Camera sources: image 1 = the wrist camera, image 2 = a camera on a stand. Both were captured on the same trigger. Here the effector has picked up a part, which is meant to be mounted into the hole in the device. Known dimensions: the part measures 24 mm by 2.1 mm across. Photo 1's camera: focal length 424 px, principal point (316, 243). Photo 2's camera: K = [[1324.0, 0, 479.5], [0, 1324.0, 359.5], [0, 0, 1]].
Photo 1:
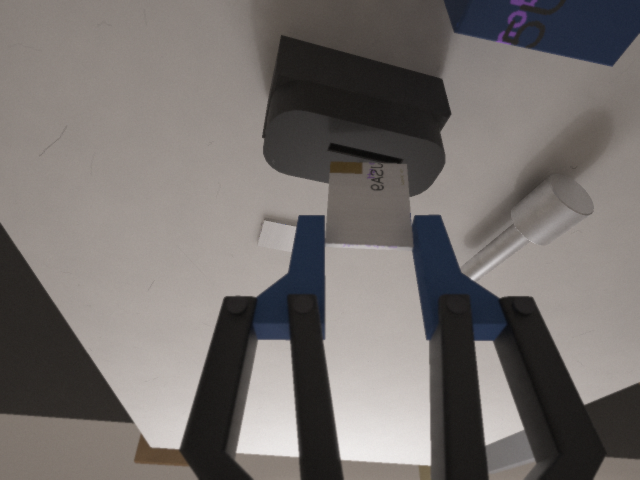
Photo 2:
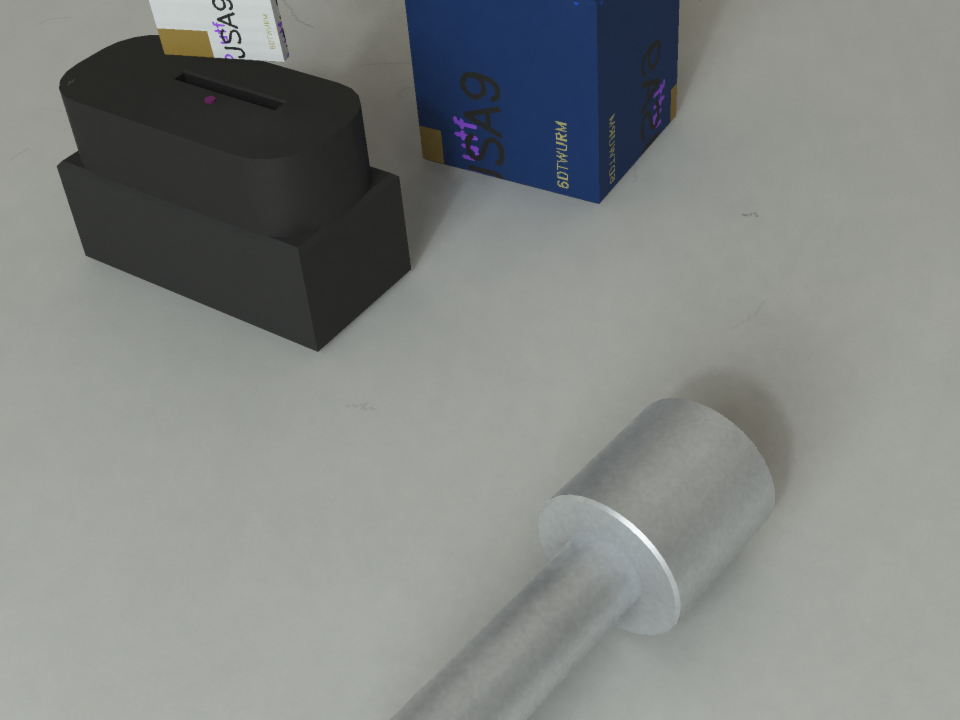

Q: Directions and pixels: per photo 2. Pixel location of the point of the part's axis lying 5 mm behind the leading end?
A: (219, 30)
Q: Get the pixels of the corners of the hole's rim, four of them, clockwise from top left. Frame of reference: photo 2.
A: (173, 77), (183, 70), (284, 101), (274, 108)
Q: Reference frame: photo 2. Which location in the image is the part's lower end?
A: (226, 56)
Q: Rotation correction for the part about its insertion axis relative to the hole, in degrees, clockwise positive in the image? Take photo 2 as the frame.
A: +16
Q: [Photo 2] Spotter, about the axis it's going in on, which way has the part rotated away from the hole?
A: Counterclockwise
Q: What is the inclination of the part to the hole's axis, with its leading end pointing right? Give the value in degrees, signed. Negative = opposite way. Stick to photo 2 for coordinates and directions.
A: +2
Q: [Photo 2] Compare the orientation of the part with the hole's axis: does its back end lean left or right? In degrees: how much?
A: Left, 2°
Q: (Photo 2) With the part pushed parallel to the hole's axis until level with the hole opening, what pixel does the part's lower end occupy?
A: (233, 86)
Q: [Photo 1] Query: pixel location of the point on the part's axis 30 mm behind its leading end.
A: (368, 241)
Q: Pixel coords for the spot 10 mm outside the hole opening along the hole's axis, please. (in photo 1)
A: (367, 176)
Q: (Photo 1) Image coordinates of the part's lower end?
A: (368, 164)
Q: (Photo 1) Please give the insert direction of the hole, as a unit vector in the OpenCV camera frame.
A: [0.03, -0.80, 0.59]
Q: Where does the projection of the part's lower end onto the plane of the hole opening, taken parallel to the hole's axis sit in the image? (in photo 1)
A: (367, 151)
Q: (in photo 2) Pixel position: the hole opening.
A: (227, 89)
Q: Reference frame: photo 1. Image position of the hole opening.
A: (365, 154)
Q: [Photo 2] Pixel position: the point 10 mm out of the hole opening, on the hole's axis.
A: (216, 38)
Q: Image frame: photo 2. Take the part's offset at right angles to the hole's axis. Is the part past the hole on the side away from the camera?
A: Yes
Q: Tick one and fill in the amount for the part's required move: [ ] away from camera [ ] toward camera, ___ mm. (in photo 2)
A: Toward camera, 1 mm
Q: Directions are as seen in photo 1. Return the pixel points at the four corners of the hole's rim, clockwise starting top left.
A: (330, 143), (402, 159), (399, 165), (328, 149)
